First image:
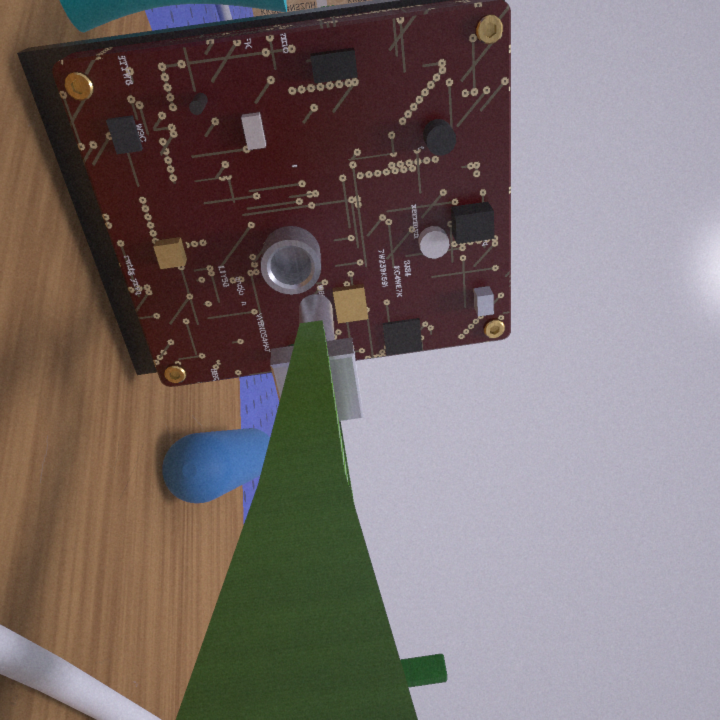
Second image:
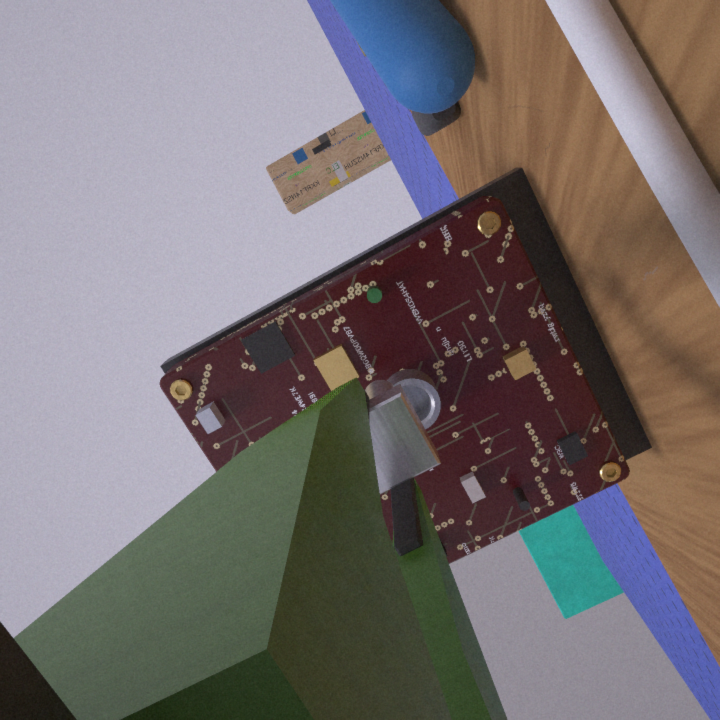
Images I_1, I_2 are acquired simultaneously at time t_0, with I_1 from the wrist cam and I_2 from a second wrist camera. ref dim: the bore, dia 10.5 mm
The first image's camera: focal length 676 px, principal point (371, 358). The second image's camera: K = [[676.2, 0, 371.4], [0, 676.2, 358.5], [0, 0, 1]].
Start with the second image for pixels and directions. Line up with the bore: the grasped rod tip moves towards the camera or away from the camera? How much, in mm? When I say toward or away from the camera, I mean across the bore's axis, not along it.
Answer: away, 6.6 mm
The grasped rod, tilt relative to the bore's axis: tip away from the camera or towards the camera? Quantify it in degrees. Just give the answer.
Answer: away, 1 degree
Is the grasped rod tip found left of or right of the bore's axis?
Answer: left
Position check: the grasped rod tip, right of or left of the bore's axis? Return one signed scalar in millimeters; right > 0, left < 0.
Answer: -7.5
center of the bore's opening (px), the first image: (291, 267)
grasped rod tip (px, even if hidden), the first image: (315, 307)
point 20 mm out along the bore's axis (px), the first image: (289, 305)
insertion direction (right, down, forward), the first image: [-0.08, -0.54, 0.84]
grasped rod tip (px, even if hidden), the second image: (380, 395)
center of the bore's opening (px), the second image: (411, 406)
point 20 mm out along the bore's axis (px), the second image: (417, 434)
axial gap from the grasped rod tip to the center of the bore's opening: 6.7 mm
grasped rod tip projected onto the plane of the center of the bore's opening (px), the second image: (380, 386)
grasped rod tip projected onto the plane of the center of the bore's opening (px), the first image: (315, 295)
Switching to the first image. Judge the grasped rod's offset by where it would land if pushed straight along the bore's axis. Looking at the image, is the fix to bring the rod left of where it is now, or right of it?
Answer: The fix is to bring it left.
